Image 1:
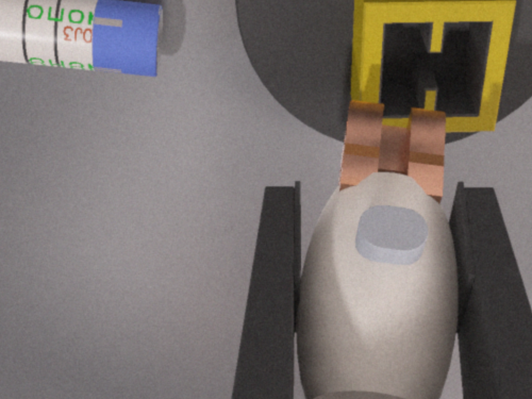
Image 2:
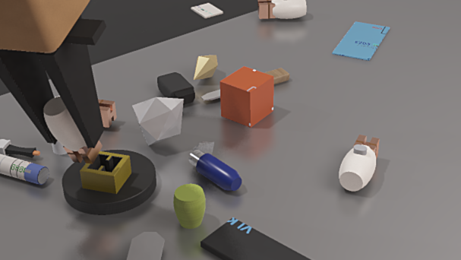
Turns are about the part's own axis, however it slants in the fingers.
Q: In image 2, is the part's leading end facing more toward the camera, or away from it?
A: away
